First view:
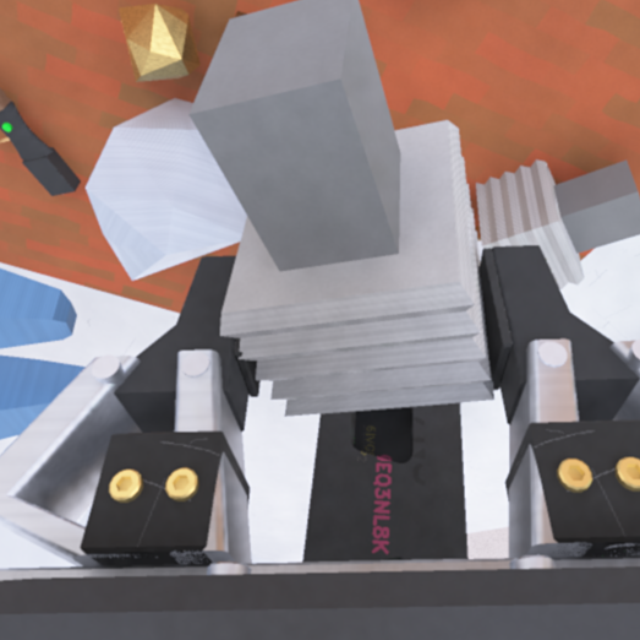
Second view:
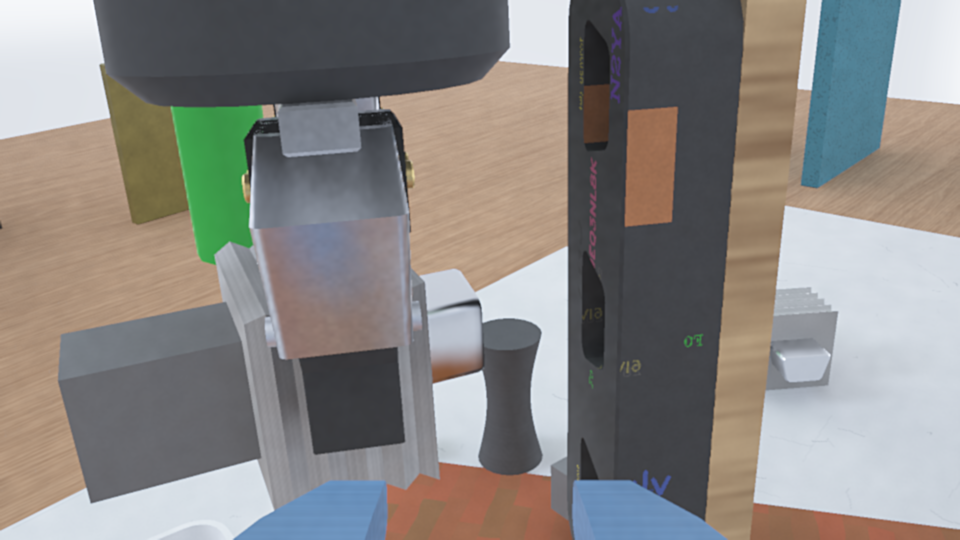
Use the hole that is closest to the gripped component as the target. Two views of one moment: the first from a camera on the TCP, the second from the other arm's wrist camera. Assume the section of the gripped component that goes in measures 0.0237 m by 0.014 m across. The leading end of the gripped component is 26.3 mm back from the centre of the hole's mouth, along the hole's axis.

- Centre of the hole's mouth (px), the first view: (382, 415)
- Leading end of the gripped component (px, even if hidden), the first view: (404, 359)
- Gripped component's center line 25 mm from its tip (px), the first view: (378, 295)
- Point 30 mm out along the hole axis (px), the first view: (381, 355)
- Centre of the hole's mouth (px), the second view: (592, 316)
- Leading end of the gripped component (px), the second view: (471, 325)
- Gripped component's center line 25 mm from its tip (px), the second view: (362, 350)
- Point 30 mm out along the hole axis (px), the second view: (458, 331)
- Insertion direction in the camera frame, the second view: [0.98, -0.10, 0.14]
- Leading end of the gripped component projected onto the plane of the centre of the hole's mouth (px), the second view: (585, 312)
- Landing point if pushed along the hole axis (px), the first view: (401, 410)
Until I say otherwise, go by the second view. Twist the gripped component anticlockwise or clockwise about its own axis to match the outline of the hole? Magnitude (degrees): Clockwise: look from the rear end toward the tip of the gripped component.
Clockwise, 1°
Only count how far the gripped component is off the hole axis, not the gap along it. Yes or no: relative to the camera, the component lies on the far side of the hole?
Yes
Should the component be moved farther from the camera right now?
No
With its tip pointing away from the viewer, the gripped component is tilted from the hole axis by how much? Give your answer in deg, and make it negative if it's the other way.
12
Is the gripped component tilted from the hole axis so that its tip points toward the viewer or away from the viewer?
Away
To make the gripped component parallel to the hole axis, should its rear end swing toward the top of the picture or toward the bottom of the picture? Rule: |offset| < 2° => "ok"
Up
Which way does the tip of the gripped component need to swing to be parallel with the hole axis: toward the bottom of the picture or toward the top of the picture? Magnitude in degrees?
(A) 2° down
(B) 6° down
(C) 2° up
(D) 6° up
B
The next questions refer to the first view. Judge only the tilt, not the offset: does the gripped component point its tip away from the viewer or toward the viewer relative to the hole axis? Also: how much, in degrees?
0°
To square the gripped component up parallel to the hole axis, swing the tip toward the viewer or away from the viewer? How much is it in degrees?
0°
